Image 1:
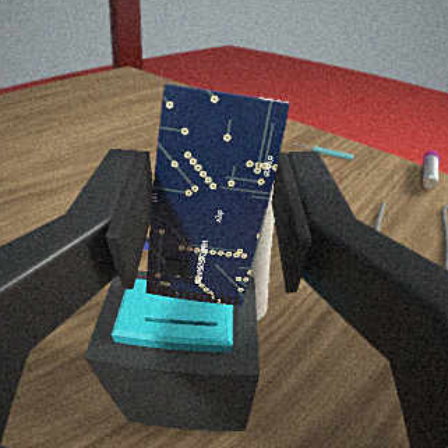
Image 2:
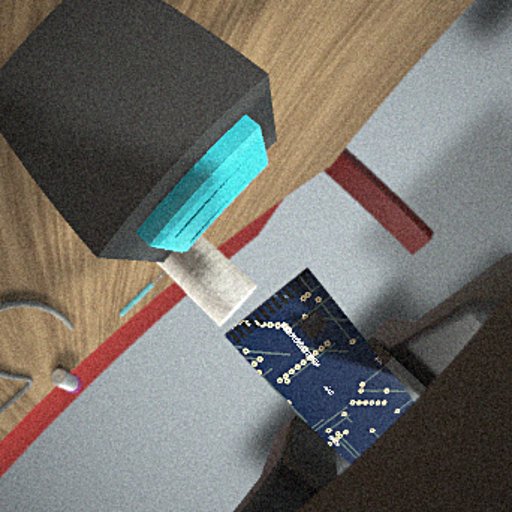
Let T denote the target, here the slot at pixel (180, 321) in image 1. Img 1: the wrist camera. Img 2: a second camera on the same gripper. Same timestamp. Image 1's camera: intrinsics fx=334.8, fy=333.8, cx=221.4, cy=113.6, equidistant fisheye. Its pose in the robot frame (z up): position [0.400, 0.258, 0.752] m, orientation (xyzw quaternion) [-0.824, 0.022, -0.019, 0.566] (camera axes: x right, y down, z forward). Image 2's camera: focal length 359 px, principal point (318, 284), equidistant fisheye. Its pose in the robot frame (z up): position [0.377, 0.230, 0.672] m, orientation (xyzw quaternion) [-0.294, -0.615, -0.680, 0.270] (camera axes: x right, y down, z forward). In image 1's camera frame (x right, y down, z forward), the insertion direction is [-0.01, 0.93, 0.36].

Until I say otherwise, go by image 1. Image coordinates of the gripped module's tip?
(194, 299)
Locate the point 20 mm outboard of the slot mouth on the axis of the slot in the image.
(175, 291)
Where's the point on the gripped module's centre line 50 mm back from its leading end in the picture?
(220, 137)
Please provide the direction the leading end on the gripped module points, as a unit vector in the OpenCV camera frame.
[-0.15, 0.96, 0.21]
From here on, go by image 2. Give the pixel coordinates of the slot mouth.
(207, 202)
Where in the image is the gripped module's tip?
(265, 301)
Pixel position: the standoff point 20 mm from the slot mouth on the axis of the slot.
(254, 246)
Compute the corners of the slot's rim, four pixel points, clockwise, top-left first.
(239, 166), (240, 168), (177, 237), (175, 236)
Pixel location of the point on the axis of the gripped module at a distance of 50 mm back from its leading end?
(374, 425)
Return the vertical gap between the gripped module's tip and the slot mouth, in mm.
33 mm
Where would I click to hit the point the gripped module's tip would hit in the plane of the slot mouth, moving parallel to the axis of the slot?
(175, 215)
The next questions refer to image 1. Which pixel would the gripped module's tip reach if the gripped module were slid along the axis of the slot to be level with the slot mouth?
(198, 351)
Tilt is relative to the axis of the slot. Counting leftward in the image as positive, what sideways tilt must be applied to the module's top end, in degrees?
9.7°
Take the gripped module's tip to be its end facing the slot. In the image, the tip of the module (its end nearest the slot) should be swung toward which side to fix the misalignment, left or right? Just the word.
right
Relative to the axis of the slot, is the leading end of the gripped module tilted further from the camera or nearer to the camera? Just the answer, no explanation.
Nearer
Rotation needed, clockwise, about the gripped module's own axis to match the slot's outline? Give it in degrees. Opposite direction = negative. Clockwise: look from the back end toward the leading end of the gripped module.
1.2
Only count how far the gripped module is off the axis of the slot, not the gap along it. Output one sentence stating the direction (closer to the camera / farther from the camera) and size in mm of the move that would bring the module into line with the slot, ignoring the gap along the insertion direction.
Move it 14 mm farther from the camera.
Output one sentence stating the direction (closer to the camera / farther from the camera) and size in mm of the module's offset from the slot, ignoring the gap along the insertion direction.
The module is 14 mm closer to the camera.
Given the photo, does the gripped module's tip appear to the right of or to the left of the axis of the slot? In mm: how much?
Right, 5 mm
